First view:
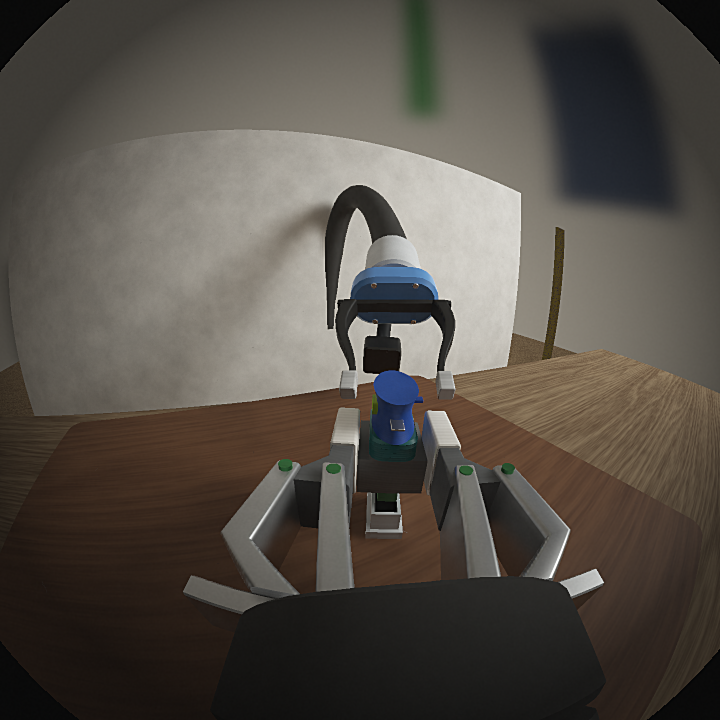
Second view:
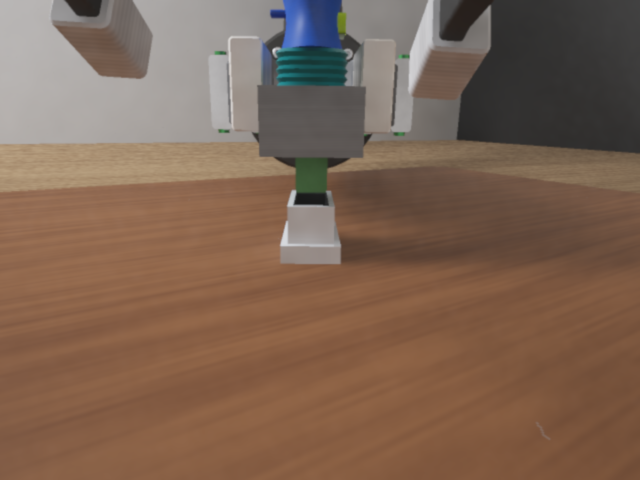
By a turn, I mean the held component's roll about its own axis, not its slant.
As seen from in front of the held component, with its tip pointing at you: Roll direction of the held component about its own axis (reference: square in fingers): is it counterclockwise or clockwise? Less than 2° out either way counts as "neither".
neither
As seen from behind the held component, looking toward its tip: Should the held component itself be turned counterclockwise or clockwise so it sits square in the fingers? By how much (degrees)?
0°
